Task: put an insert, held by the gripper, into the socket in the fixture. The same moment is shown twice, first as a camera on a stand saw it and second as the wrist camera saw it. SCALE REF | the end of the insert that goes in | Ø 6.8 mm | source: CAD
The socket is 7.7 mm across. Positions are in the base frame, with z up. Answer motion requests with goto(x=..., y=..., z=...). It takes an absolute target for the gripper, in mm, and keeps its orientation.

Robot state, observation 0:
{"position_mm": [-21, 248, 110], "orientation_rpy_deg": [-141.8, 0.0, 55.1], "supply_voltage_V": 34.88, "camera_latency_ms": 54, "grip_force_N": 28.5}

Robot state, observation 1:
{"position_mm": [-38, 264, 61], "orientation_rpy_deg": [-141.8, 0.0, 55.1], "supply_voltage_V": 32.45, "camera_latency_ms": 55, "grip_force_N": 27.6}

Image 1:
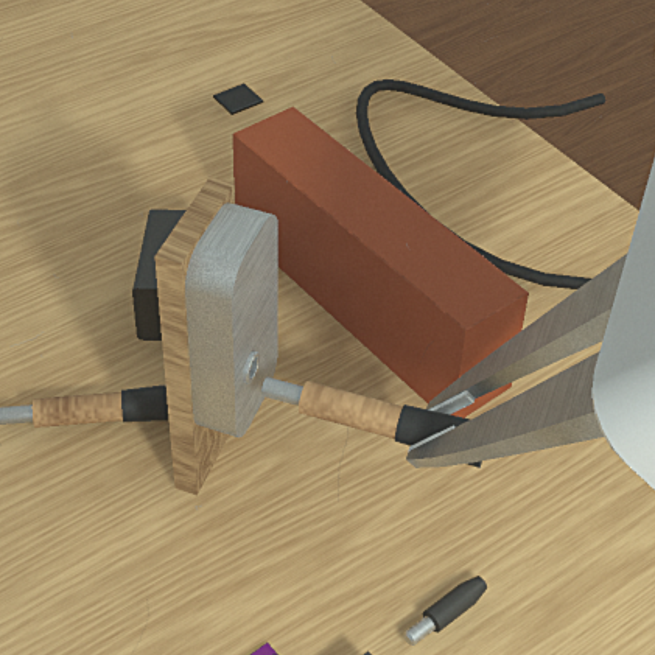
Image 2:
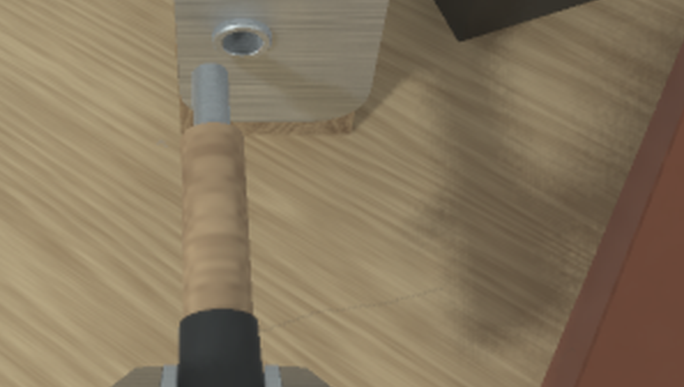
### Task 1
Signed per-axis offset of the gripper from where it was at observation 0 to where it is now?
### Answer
[-17, 16, -49]

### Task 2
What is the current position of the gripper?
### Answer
[-38, 264, 61]

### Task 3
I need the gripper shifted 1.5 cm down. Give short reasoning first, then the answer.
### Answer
Now at [-38, 264, 61]
Move by [0, 0, -15]
x: -38 + 0 = -38
y: 264 + 0 = 264
z: 61 - 15 = 46
Answer: goto(x=-38, y=264, z=46)
